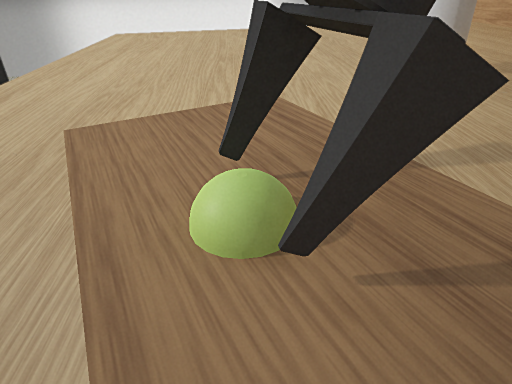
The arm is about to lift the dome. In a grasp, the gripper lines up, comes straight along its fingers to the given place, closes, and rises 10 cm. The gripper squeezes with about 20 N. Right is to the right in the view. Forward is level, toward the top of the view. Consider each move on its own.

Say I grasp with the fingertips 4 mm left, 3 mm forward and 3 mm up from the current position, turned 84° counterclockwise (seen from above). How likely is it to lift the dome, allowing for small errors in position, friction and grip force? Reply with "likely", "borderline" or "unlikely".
unlikely

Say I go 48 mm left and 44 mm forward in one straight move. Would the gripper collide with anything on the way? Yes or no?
Yes

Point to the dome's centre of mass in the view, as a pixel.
(243, 205)

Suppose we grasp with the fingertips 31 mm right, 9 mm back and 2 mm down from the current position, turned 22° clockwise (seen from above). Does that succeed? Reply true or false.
false

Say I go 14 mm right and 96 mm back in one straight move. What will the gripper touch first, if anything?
The dome

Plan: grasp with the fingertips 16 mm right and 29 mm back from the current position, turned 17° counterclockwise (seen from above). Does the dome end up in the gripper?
No

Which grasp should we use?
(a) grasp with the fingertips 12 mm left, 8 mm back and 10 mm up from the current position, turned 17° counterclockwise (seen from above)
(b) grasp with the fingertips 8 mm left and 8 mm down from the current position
(b)

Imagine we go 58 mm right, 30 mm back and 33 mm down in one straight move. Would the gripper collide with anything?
Yes.
